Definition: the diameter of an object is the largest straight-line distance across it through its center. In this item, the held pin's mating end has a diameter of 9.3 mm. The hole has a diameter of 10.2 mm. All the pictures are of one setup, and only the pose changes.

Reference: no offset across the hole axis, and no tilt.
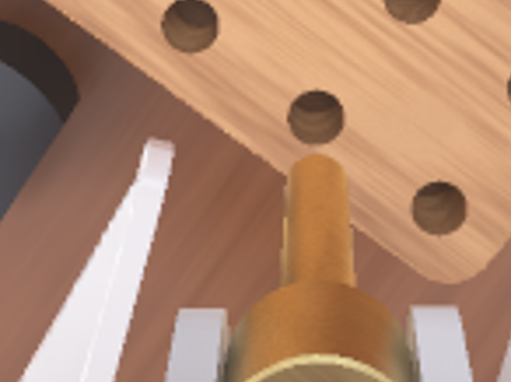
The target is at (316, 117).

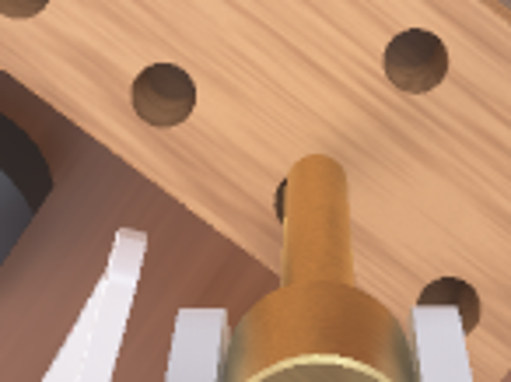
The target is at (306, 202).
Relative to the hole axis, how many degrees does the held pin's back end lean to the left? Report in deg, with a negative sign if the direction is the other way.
-0.1
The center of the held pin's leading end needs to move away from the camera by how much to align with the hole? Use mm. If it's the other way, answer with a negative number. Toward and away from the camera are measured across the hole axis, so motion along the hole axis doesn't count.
3.8

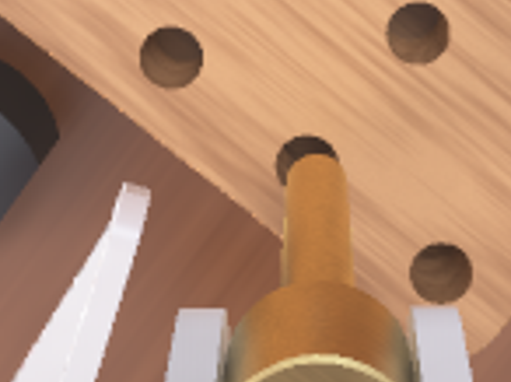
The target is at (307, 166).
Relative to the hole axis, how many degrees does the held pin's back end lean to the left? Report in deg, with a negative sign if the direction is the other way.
-0.7
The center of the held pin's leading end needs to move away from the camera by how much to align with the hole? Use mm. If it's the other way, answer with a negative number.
0.2

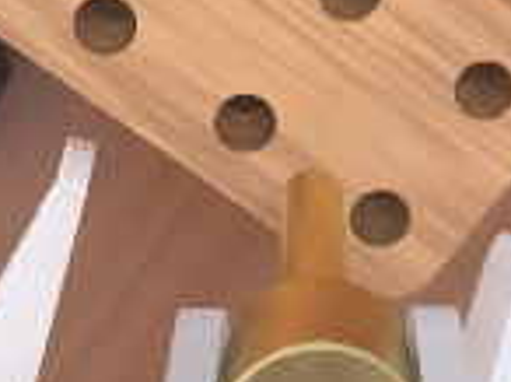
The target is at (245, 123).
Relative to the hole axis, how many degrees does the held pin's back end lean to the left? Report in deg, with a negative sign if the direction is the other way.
0.8
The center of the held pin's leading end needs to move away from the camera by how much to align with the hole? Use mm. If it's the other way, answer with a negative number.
-6.7

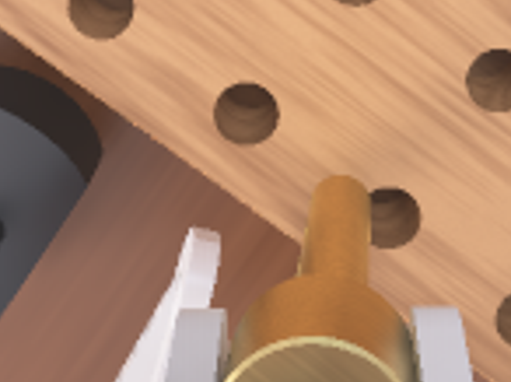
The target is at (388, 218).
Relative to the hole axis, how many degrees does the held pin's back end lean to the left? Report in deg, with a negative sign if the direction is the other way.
3.0
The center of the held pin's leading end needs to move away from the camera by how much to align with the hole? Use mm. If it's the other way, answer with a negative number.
4.5
